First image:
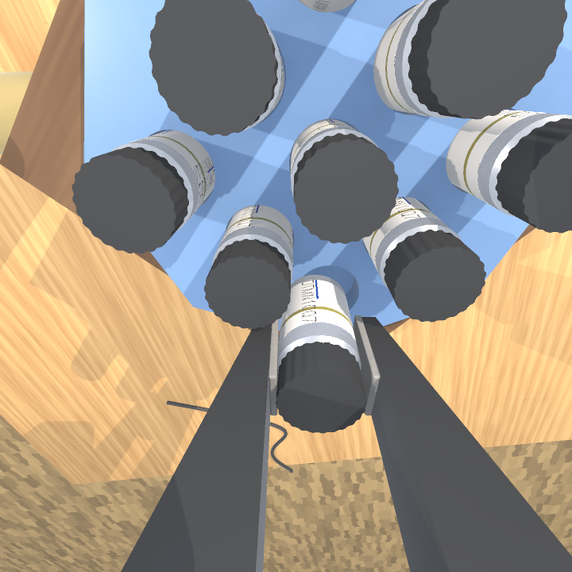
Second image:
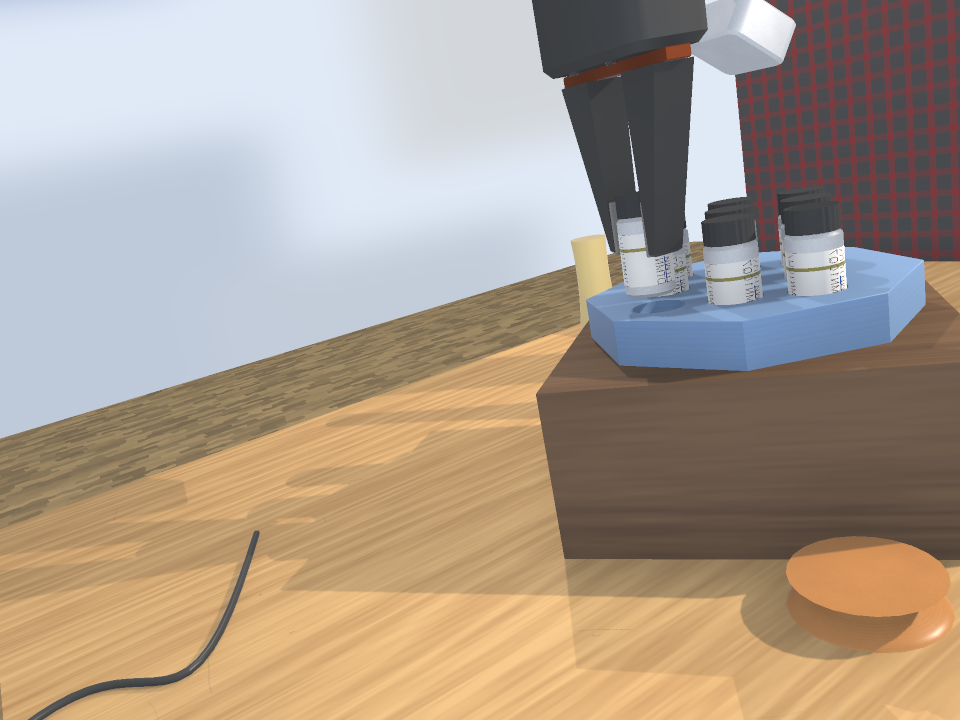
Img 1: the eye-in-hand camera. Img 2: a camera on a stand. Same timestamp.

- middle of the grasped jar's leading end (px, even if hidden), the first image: (314, 300)
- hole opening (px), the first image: (327, 293)
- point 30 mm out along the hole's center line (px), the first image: (335, 338)
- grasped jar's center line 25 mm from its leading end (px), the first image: (316, 337)
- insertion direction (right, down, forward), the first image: [0.02, -0.52, 0.85]
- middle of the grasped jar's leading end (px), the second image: (651, 293)
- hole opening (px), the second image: (658, 306)
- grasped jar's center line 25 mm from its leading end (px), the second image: (645, 247)
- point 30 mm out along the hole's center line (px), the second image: (651, 250)
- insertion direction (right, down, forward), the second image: [0.18, 0.95, 0.25]
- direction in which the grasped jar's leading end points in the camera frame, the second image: [0.17, 0.96, 0.22]
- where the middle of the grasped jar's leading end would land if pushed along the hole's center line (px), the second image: (652, 304)
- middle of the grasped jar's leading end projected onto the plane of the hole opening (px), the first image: (313, 292)
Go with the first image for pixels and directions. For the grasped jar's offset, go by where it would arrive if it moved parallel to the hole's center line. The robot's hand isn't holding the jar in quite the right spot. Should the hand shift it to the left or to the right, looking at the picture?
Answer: It should shift it to the right.
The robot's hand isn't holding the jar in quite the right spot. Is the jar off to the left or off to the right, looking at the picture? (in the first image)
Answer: It's off to the left.
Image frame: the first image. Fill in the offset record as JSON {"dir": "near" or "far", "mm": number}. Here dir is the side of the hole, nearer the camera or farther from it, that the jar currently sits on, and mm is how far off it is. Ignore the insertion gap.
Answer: {"dir": "near", "mm": 2}
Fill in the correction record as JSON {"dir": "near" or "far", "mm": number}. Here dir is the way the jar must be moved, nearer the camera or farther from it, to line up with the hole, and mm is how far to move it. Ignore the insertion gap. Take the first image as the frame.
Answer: {"dir": "far", "mm": 2}
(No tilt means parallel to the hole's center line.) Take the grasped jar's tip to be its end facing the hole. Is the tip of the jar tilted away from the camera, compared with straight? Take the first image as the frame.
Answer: Yes
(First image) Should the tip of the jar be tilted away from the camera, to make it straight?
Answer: No
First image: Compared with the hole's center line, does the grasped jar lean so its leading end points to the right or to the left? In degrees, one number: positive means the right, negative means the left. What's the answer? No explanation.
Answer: 1
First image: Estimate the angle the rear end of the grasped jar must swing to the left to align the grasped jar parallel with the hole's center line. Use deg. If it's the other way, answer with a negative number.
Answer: -1
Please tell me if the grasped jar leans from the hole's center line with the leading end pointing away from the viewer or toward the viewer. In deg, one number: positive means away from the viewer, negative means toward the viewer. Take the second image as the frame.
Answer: -2
